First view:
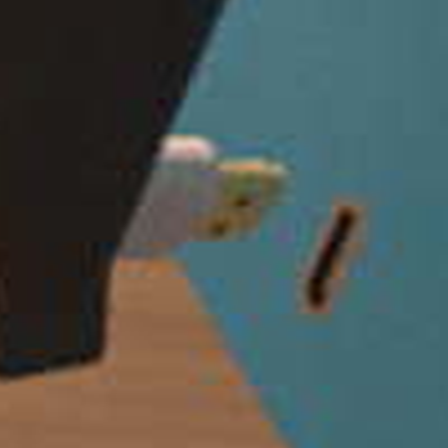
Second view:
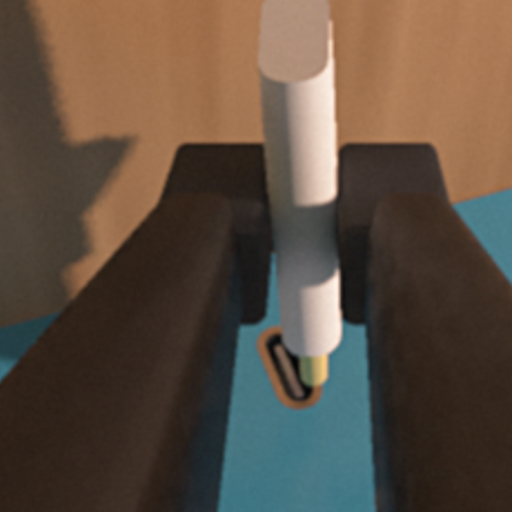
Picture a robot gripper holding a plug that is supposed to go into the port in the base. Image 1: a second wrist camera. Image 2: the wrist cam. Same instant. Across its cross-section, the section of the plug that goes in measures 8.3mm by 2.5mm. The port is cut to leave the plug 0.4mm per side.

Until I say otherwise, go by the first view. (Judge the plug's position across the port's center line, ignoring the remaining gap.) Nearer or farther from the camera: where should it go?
farther

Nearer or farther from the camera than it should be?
nearer

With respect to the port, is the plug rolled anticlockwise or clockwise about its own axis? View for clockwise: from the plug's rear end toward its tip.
clockwise

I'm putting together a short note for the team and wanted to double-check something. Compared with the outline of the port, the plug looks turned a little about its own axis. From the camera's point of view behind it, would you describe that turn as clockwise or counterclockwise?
Clockwise

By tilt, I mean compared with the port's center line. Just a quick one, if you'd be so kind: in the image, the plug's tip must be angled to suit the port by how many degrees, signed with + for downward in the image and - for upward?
+3°

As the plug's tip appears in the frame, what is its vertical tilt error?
Tip tilted up

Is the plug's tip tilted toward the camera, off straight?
No.

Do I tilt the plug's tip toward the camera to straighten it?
Yes.

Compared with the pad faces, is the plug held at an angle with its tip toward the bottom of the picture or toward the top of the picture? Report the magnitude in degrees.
2° up

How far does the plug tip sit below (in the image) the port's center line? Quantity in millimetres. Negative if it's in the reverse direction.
-3.7

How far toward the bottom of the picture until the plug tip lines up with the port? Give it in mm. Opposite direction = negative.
3.7
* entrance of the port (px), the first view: (331, 258)
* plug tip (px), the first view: (262, 203)
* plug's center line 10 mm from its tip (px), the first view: (150, 199)
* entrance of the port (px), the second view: (289, 366)
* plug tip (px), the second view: (314, 350)
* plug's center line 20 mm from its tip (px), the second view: (306, 221)
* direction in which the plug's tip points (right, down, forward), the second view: [0.03, 0.74, 0.67]
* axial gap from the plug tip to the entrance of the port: 7.5 mm
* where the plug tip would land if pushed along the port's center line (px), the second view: (310, 392)
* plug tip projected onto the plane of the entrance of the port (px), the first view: (344, 212)

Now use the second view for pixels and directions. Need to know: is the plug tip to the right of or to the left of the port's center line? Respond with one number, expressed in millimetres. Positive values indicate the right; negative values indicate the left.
2.5

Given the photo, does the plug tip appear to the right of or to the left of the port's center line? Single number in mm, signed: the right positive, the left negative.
2.5

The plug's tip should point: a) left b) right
a
